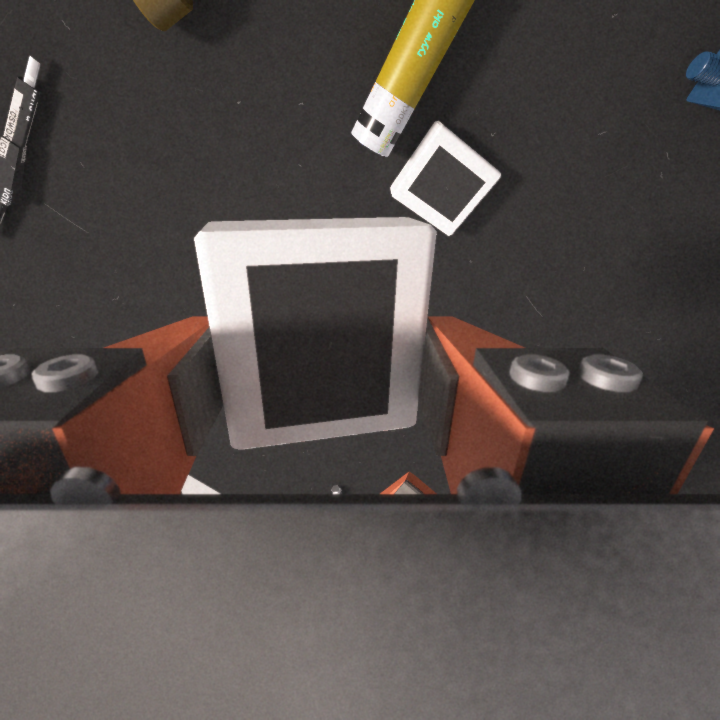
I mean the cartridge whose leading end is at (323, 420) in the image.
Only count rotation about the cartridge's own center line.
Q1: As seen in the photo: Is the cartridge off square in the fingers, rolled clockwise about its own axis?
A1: no
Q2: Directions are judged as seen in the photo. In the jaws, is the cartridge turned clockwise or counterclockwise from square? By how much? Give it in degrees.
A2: counterclockwise, 12 degrees
